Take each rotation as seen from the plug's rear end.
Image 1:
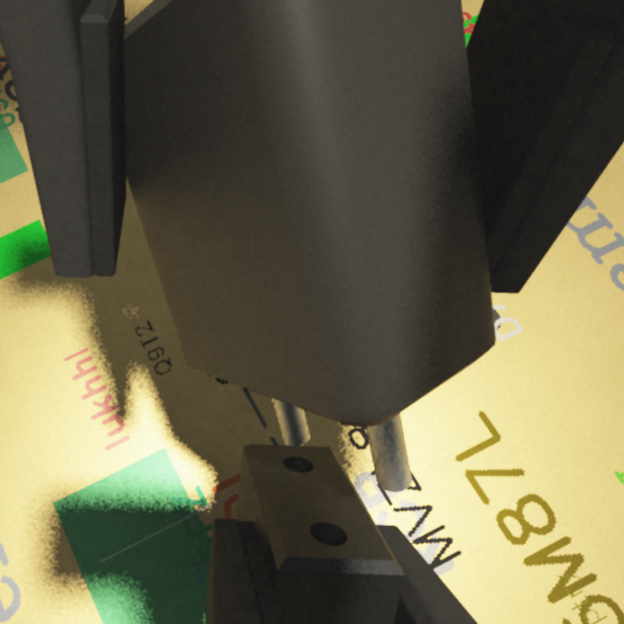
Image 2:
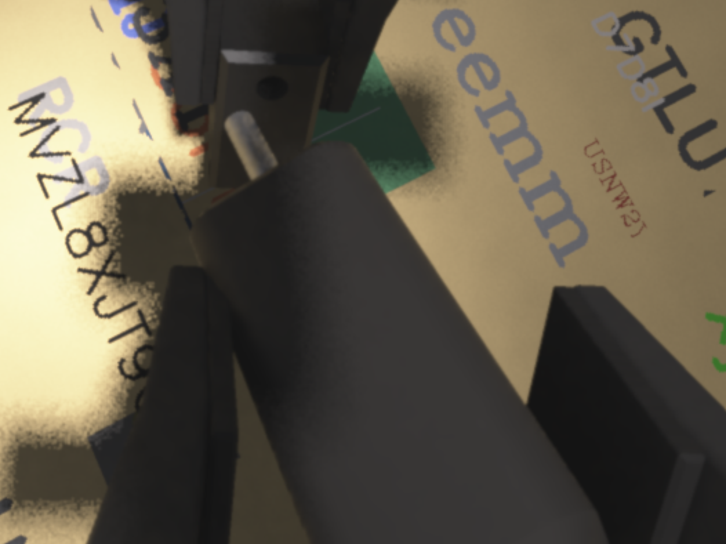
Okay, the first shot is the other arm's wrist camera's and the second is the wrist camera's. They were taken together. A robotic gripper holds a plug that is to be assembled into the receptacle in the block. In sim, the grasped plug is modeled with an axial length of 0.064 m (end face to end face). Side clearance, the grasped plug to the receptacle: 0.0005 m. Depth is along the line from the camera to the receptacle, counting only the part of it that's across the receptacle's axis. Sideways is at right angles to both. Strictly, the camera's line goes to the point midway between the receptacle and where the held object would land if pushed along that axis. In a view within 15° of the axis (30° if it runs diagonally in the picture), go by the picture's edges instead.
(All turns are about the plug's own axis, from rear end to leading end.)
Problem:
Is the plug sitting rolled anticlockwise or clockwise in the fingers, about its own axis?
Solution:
Anticlockwise
